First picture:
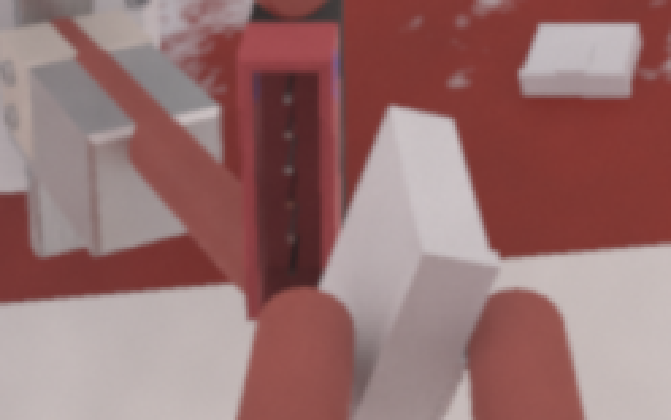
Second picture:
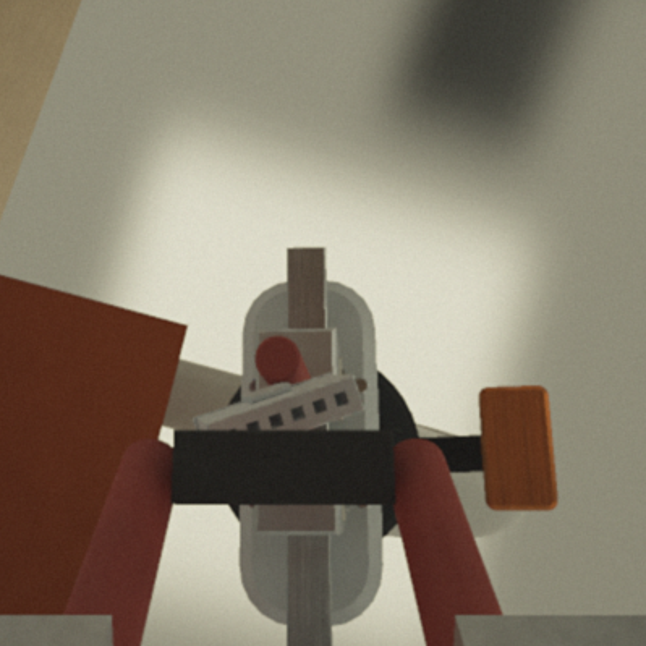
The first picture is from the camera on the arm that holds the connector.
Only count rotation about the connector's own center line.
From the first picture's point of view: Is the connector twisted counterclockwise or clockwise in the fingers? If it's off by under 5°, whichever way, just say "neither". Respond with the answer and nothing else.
Clockwise
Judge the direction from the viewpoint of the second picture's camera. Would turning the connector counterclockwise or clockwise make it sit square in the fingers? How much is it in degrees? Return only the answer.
Clockwise, 19.0°
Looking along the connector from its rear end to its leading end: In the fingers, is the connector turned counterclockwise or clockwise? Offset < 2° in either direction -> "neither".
Clockwise
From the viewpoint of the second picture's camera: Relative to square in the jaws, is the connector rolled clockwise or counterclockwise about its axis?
Counterclockwise
